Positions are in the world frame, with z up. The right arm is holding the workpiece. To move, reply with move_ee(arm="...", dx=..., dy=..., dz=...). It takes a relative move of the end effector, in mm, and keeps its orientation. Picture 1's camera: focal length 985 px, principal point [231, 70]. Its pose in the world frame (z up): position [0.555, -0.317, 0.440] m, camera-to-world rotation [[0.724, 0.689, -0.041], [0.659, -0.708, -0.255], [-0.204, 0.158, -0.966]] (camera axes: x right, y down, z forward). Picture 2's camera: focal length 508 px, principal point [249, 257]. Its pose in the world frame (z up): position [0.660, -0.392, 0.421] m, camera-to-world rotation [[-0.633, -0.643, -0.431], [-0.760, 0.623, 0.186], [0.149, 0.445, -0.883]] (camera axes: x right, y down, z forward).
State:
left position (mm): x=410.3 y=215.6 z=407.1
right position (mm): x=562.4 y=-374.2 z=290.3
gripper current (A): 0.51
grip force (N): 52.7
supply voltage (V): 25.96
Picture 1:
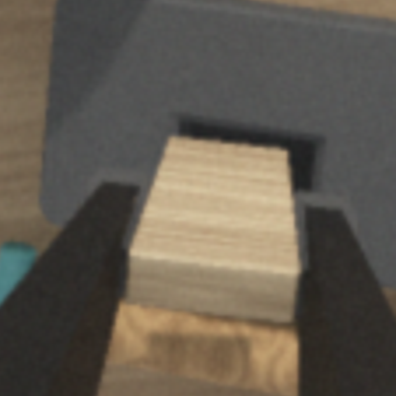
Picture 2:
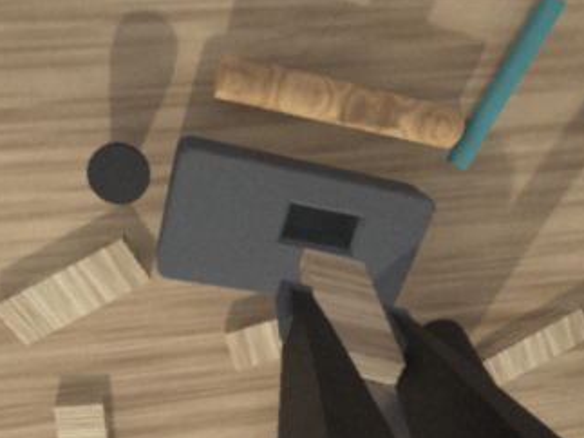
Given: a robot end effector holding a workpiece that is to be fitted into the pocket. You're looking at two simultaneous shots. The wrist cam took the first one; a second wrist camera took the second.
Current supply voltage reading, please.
25.96 V
